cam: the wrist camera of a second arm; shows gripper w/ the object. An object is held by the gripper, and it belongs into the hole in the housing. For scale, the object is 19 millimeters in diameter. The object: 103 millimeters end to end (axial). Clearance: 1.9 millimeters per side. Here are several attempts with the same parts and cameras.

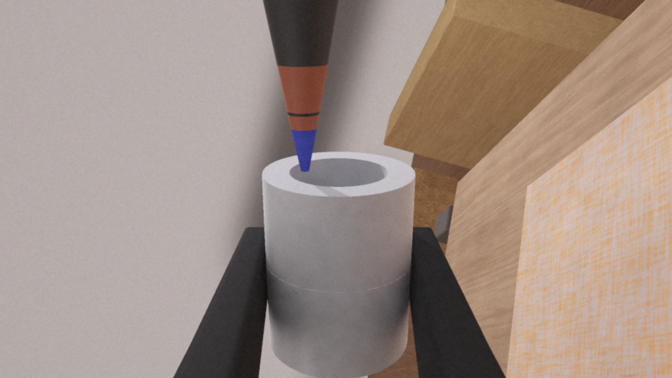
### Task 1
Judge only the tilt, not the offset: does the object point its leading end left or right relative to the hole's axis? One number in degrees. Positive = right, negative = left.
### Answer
0
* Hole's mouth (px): [338, 171]

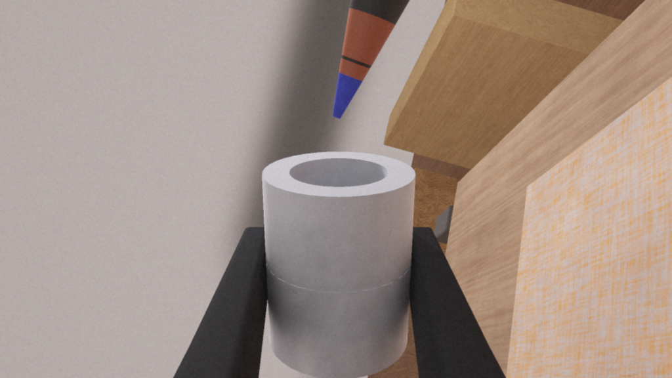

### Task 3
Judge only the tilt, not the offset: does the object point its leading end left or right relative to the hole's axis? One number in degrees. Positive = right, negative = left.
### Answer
-20
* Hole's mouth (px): [338, 171]

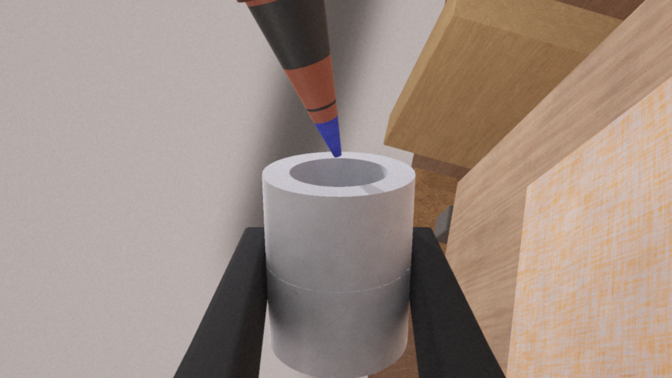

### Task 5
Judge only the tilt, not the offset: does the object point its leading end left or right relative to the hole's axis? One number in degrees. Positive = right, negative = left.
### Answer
17
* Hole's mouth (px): [338, 171]

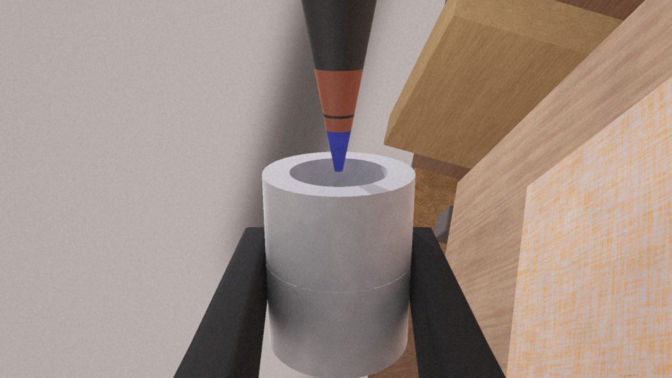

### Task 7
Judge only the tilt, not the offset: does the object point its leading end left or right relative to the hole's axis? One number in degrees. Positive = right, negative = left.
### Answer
0
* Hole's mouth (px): [338, 171]

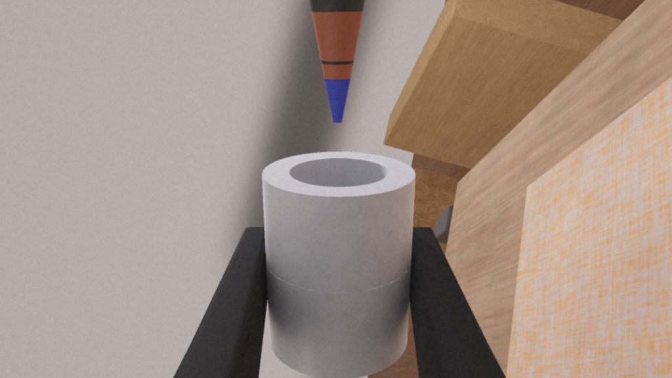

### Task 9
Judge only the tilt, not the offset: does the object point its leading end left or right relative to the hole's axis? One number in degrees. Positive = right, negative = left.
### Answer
0
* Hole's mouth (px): [338, 171]

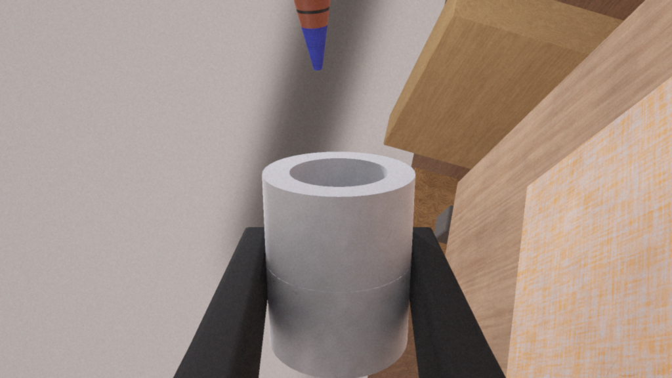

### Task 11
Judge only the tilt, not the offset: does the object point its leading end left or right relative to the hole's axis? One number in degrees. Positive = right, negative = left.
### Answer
4
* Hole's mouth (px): [338, 171]

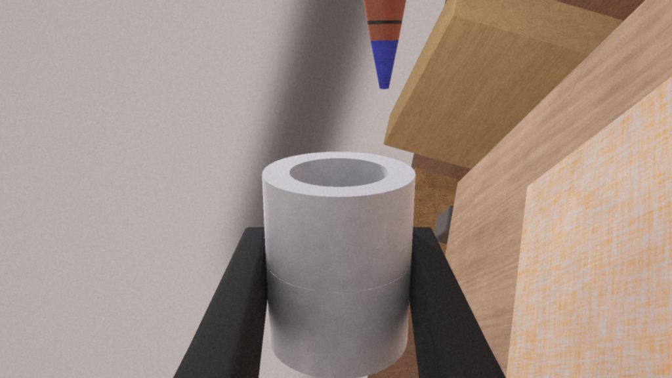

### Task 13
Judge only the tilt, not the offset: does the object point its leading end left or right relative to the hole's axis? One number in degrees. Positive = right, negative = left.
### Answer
1
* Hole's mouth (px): [338, 171]

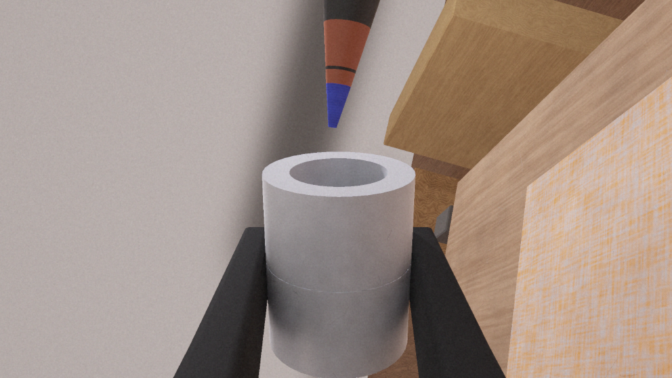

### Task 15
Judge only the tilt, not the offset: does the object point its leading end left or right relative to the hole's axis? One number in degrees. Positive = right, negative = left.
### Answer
-8
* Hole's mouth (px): [338, 171]
